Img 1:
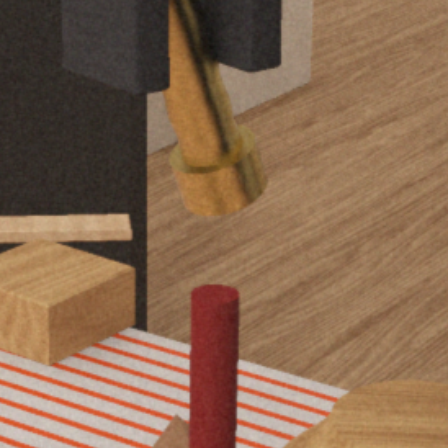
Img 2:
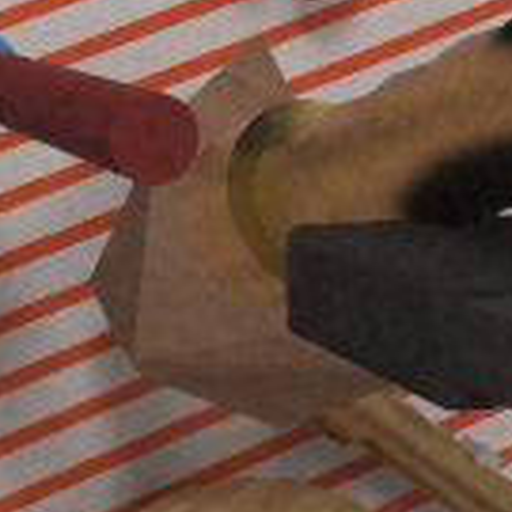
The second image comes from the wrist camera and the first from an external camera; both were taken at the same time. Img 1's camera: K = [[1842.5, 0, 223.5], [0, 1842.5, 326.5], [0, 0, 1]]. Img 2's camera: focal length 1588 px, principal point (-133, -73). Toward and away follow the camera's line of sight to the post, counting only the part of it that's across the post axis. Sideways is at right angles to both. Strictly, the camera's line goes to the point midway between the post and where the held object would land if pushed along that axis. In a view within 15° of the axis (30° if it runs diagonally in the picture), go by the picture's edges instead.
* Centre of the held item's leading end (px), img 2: (270, 217)
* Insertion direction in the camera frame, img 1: [-0.02, 0.91, 0.41]
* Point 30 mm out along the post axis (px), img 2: (303, 189)
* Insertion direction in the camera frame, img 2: [-0.21, 0.00, 0.98]
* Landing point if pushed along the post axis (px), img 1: (223, 283)
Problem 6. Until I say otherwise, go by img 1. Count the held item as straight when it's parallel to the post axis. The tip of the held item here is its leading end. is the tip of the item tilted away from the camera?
yes
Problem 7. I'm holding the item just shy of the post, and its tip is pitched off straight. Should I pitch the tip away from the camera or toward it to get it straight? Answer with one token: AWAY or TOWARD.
TOWARD
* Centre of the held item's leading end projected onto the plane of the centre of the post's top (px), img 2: (184, 184)
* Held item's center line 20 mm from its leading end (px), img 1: (196, 98)
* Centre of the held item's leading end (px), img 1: (225, 191)
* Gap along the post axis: 18.1 mm
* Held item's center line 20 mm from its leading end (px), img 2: (387, 168)
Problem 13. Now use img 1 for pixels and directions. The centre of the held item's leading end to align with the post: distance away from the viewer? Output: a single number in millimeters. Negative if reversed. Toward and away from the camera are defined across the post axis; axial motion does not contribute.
-5.1
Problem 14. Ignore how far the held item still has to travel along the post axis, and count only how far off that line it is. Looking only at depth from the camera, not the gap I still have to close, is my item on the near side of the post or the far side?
It's on the far side.
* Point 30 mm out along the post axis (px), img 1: (218, 137)
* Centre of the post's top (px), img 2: (154, 139)
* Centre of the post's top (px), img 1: (215, 293)
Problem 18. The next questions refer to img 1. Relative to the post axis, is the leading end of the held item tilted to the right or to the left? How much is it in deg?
Right, 16°
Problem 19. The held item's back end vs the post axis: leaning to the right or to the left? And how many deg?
Left, 16°
